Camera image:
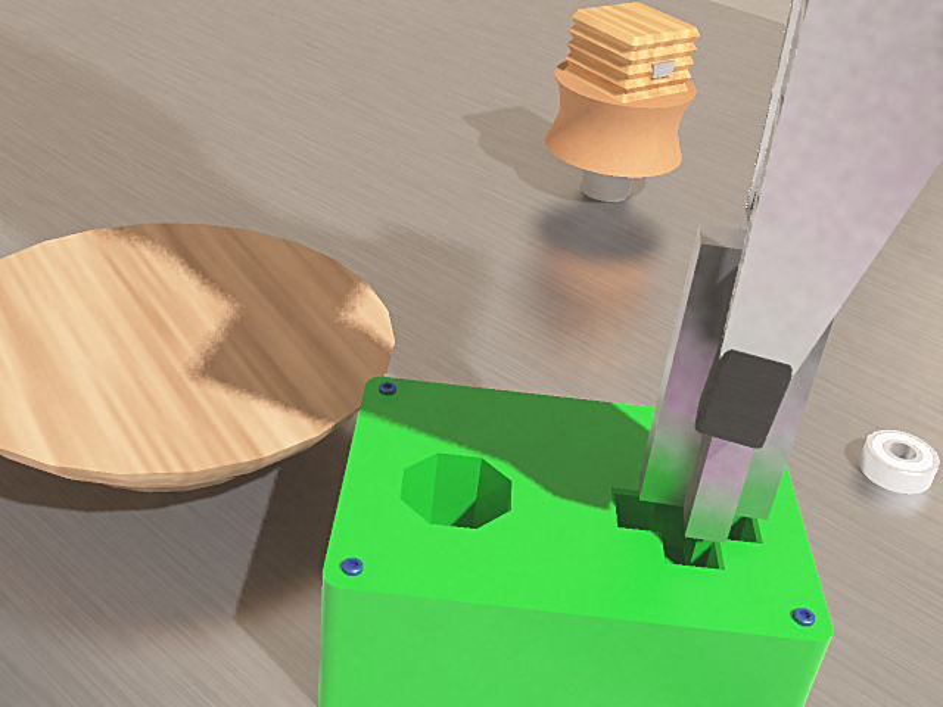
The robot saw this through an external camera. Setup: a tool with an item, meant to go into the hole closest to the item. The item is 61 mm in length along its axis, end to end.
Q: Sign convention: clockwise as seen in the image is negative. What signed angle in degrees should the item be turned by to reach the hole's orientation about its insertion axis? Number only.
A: 4.2
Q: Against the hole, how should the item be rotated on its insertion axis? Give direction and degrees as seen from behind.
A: Anticlockwise 4.2°
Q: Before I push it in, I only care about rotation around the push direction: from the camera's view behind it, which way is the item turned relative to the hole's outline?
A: Clockwise
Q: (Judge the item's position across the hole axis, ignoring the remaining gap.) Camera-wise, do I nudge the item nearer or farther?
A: nearer
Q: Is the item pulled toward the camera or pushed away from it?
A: pushed
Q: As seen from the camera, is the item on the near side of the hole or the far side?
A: far
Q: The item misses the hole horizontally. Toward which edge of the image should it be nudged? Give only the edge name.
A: left
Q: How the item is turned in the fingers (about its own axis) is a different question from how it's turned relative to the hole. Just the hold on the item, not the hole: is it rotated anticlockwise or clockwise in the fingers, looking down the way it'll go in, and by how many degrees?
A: Anticlockwise, 7.8°
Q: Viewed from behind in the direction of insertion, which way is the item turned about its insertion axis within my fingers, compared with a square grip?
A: Anticlockwise
